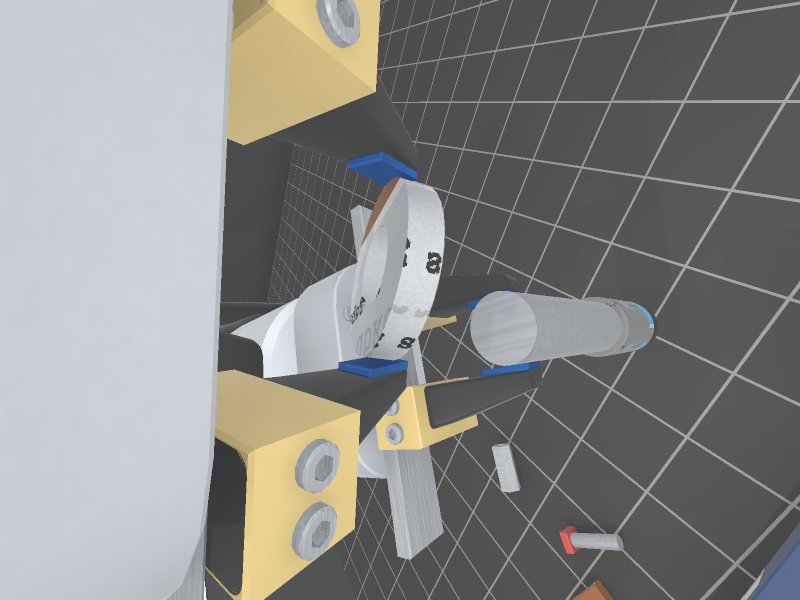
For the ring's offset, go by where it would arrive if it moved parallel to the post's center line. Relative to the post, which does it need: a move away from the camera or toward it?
toward
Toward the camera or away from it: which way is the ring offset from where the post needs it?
Away
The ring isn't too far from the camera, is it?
Yes, it is.
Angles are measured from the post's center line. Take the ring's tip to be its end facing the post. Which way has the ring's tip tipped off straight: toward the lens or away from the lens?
Toward the lens, by 22.1°.
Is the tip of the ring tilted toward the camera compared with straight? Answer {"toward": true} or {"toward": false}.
{"toward": true}
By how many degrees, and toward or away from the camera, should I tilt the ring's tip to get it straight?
22.1 degrees, away from the camera.
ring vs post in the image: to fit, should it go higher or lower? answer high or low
low
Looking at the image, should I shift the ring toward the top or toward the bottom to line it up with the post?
Shift it toward the bottom of the image.
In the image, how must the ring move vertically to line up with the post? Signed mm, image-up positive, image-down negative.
-11.7 mm
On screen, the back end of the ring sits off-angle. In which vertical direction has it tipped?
Up
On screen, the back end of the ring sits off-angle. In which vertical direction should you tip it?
Down
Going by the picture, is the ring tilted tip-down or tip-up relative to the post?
tip-down
